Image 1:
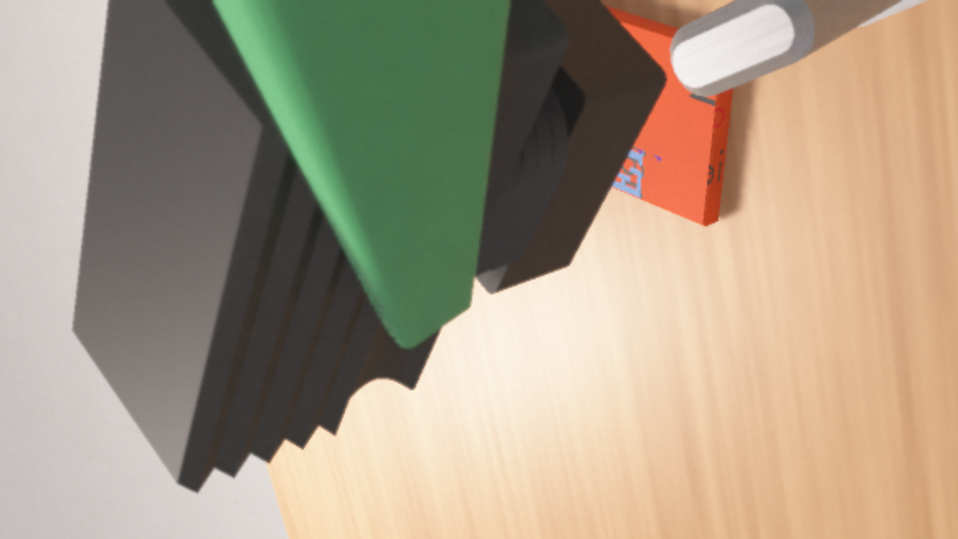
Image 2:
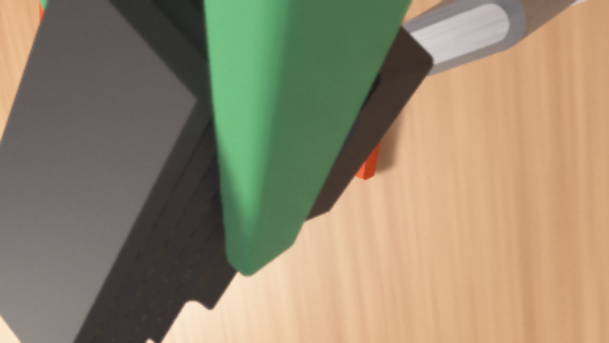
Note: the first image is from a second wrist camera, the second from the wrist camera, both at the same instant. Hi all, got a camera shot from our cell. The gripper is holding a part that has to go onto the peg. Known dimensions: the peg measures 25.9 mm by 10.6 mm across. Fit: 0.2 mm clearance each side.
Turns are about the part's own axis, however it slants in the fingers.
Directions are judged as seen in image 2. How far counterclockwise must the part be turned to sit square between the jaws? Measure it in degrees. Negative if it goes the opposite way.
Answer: 6
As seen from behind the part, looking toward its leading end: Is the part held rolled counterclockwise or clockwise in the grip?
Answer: clockwise
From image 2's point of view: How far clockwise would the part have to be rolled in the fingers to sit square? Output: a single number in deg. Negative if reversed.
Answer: -6
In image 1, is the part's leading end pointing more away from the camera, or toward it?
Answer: away
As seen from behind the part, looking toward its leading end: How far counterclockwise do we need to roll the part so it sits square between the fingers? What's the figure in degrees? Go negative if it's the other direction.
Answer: 6
